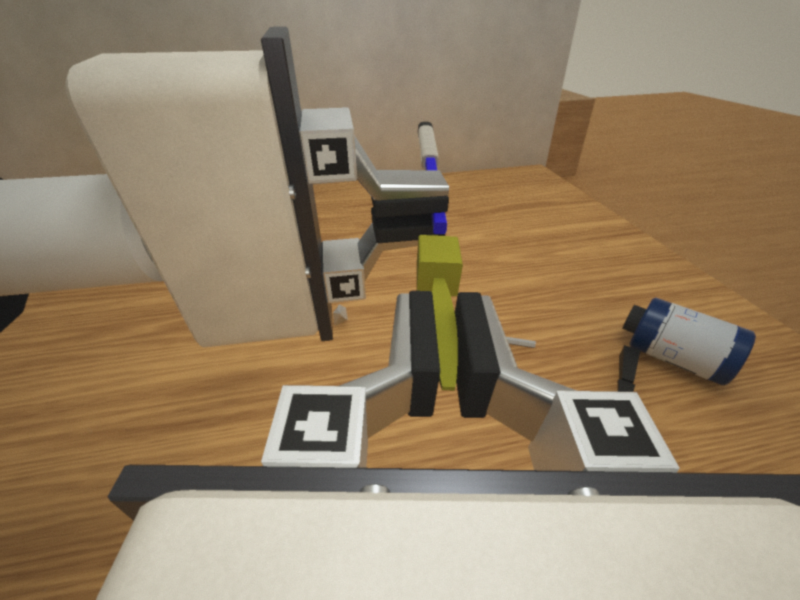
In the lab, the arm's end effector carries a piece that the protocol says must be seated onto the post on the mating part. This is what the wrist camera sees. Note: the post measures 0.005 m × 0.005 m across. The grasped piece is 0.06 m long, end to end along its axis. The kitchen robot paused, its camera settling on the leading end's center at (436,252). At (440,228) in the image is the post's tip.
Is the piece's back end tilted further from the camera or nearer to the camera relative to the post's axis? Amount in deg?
nearer, 1°
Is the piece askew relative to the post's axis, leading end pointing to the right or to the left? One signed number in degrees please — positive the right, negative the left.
1
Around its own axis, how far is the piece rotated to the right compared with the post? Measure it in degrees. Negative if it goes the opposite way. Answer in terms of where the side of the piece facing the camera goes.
2
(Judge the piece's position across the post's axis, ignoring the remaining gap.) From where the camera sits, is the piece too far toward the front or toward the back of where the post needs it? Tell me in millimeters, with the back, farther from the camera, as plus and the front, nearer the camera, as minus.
+3.2 mm
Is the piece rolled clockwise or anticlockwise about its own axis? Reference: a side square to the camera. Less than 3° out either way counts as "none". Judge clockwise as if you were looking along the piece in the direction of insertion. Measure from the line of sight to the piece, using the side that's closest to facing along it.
clockwise
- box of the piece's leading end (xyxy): [416, 234, 458, 268]
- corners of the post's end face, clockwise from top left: (434,222), (447,222), (446,234), (433,233)
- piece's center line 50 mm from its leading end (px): (445,358)
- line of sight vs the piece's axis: 34°
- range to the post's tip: 14.6 cm
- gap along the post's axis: 10.6 mm
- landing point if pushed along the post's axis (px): (434,236)
